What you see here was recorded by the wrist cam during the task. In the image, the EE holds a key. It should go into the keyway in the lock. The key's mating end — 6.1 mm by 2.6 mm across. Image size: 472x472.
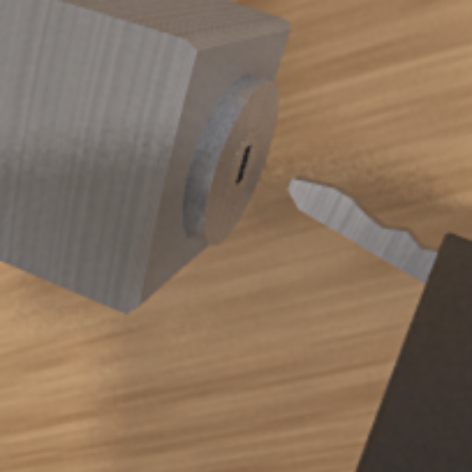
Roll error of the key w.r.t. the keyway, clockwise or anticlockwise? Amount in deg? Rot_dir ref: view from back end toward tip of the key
Can't tell exactly from this view: somewhere between 17° clockwise and 12° anticlockwise. A closer look or another angle would help.
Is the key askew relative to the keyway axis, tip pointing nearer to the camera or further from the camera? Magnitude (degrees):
1° further
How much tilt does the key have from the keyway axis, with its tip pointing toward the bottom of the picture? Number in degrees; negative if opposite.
-10
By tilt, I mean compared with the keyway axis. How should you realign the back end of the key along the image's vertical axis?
Tilt it up
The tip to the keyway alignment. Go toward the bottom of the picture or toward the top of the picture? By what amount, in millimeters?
0.0 mm
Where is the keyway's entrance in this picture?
(243, 164)
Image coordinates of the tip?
(293, 182)
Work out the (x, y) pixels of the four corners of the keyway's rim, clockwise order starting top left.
(245, 147), (251, 143), (241, 180), (235, 184)
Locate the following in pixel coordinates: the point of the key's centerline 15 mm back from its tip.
(373, 229)
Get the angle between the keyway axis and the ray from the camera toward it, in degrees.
75
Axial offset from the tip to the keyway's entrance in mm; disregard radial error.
8.7 mm
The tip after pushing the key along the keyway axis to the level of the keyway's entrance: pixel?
(243, 164)
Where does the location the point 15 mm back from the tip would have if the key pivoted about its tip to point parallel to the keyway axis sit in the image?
(380, 214)
